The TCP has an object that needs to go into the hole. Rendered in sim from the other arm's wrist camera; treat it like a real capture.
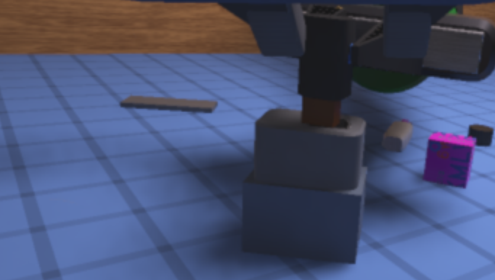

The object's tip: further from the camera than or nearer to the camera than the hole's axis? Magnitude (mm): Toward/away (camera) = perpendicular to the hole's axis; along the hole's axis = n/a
Hard to tell from this view: probably between 5.0 mm nearer and 5.0 mm further. A closer look or another angle would help.
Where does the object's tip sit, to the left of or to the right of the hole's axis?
Left
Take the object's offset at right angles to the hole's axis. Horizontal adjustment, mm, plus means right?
3.6 mm
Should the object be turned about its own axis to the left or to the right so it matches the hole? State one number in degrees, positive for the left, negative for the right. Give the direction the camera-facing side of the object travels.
-11.5
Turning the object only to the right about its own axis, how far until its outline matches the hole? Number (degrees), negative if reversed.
11.5
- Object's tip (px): (322, 121)
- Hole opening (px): (331, 122)
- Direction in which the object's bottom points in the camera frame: [-0.10, 0.94, 0.32]
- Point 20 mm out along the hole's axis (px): (334, 76)
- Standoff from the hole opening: 0.1 mm
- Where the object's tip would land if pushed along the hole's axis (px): (322, 122)
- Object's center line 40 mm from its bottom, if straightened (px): (328, 25)
